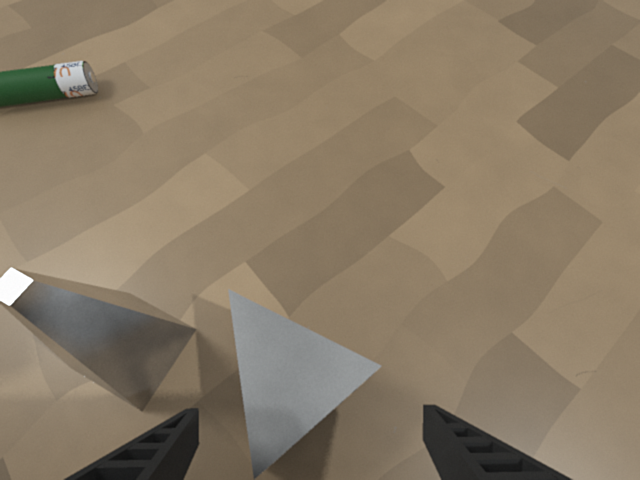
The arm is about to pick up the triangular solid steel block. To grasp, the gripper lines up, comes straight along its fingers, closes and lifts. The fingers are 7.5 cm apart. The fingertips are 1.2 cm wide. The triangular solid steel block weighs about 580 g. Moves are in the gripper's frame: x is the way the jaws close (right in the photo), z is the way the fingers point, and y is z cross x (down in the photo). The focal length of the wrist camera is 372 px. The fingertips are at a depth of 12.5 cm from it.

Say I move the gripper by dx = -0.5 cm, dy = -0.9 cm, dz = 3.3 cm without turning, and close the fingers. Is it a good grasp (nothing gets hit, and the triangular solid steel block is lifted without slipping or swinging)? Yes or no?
Yes

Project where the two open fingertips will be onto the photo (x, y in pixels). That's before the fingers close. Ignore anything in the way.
(209, 364) and (387, 361)

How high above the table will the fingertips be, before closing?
2.7 cm

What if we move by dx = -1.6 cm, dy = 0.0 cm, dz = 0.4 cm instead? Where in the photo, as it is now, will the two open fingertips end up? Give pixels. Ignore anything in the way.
(154, 421) and (372, 417)

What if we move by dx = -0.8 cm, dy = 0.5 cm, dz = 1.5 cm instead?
(188, 417) and (388, 413)
